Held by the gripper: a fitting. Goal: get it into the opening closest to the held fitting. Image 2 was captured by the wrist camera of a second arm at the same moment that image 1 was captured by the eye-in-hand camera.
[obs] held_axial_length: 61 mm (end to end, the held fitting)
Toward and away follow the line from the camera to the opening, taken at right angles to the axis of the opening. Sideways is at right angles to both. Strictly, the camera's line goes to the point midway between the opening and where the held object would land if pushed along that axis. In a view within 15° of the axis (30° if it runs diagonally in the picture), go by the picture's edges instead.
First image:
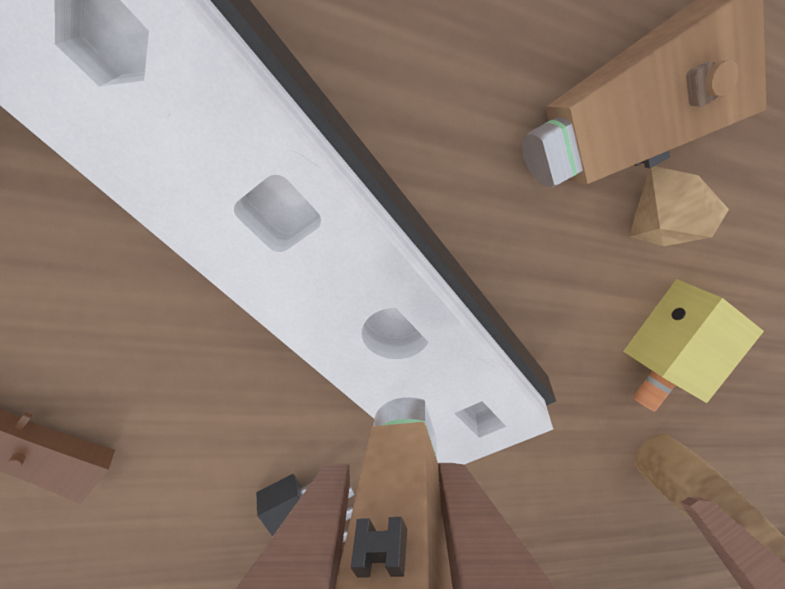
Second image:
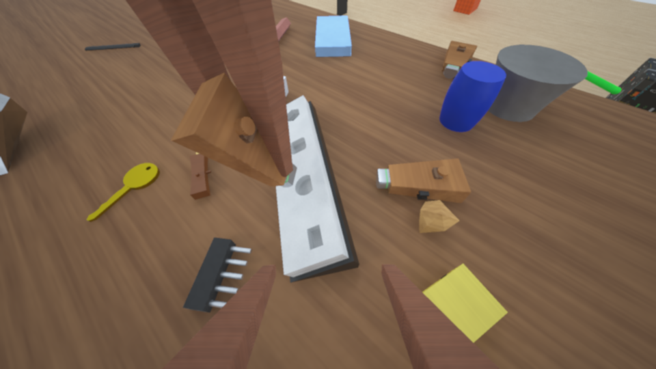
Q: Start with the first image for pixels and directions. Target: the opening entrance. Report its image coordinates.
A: (395, 334)
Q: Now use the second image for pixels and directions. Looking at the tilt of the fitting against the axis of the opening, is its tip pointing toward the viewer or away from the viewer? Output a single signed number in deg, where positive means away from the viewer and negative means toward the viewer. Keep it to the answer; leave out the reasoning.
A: -2
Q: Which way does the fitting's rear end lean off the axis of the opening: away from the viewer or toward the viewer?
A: Away
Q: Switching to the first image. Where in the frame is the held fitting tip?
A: (410, 419)
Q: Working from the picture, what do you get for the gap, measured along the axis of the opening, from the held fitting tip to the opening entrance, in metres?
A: 0.0207
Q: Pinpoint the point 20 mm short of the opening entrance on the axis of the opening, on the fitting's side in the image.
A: (394, 401)
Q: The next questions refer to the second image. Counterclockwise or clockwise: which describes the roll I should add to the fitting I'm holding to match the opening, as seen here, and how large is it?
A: Counterclockwise, 23°.
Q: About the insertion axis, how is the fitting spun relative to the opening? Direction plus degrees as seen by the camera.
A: CW 23°
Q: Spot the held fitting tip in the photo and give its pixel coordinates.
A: (289, 177)
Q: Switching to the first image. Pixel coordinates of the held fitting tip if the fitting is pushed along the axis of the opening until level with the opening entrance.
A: (409, 349)
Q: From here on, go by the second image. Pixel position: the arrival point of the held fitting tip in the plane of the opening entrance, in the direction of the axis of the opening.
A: (306, 191)
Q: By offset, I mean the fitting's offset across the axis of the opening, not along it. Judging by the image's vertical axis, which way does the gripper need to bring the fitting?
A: Up
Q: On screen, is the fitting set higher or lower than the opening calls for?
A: lower
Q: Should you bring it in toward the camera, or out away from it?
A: Out away from it
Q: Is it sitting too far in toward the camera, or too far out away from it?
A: Too far in toward the camera
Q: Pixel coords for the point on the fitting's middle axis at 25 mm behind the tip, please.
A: (261, 154)
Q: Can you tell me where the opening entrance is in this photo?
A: (305, 184)
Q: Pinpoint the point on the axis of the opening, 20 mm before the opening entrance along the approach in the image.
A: (289, 170)
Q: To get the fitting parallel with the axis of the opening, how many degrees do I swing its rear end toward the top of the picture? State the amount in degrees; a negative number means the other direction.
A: 3
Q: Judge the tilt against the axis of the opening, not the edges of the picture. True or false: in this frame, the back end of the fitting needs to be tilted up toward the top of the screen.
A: True
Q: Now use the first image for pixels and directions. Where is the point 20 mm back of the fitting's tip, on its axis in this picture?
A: (406, 515)
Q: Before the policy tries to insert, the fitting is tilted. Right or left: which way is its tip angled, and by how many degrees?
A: Right, 3 degrees
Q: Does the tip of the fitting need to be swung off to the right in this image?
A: No.
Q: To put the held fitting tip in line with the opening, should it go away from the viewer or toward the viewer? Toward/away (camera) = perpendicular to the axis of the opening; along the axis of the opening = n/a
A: Toward
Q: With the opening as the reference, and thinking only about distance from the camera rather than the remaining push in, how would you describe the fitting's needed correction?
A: Closer to the camera
